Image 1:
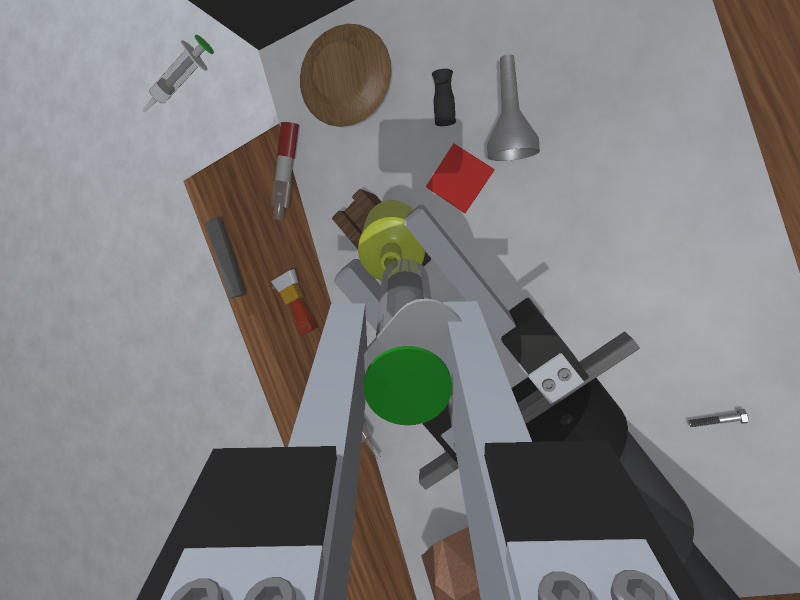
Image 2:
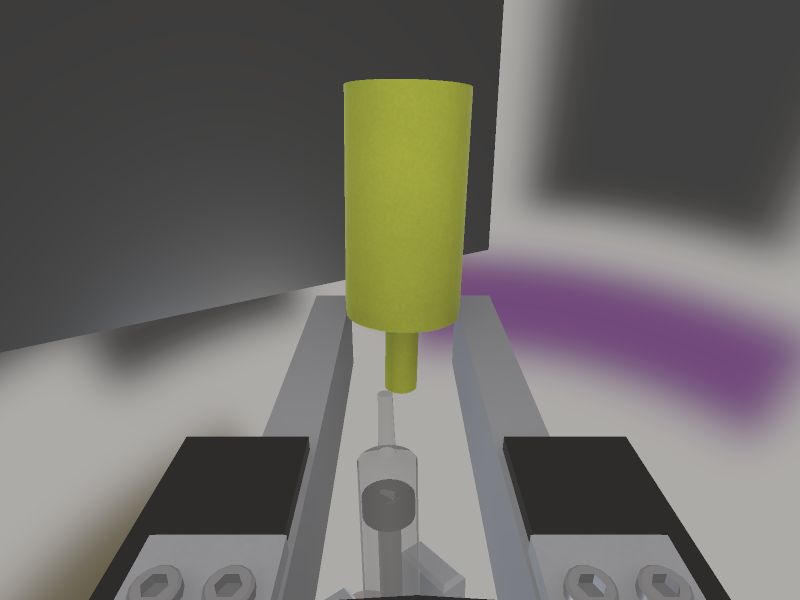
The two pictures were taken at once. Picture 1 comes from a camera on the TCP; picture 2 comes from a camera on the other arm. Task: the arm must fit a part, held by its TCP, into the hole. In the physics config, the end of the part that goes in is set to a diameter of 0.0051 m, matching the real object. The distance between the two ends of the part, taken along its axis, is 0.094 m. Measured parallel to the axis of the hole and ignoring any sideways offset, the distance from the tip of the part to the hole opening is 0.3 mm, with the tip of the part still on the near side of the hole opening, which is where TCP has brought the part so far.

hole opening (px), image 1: (391, 263)
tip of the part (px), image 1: (404, 263)
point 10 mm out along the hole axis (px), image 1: (390, 269)
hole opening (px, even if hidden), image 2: (400, 386)
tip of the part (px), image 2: (385, 393)
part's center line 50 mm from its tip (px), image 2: (389, 545)
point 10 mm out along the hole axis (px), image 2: (399, 418)
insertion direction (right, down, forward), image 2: [0.02, -0.95, -0.30]
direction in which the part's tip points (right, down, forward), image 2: [-0.02, -0.97, -0.26]
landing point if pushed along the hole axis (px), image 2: (385, 392)
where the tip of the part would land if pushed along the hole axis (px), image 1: (404, 263)
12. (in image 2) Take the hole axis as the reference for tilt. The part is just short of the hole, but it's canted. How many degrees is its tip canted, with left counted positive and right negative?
+3°
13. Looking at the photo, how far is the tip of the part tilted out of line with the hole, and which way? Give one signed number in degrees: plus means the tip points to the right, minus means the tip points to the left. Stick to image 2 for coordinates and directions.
-3°
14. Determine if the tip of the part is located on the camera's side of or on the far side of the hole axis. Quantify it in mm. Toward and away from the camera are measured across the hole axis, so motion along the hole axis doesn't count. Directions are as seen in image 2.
camera's side, 3.7 mm
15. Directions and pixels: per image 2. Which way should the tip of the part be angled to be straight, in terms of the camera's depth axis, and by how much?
Toward the camera, 2°
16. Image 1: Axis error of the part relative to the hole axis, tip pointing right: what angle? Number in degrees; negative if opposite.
1
